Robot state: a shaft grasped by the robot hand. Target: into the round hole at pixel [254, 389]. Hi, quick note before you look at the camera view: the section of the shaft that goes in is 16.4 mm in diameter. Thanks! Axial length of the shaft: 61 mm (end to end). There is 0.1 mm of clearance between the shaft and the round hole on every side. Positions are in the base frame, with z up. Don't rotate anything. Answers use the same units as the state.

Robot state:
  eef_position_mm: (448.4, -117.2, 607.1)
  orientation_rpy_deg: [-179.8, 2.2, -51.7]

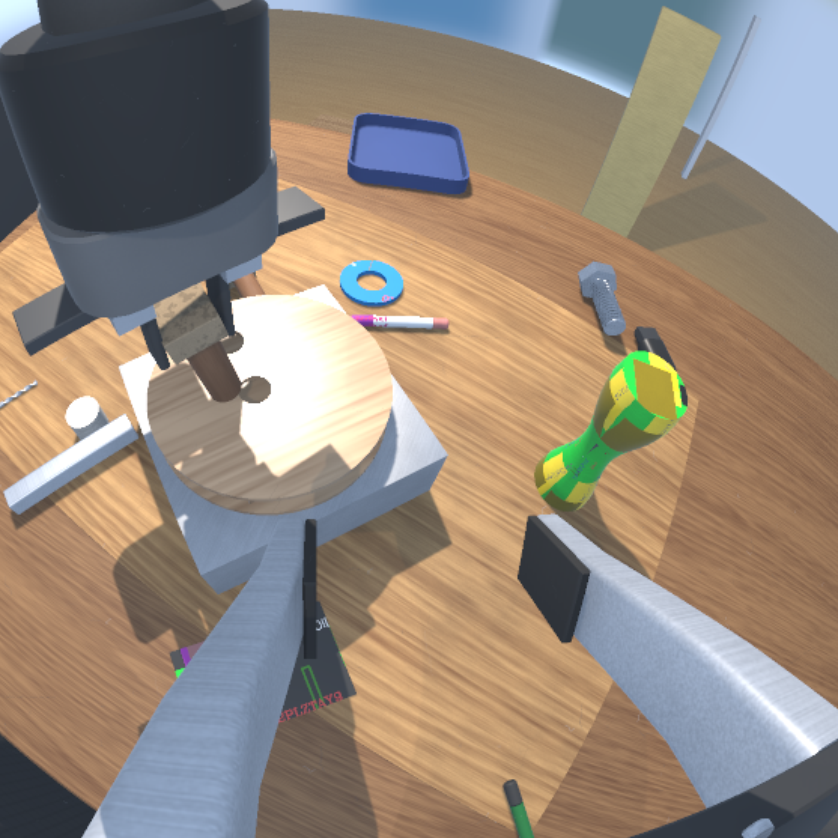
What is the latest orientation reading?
[-179.8, 2.2, -51.7]
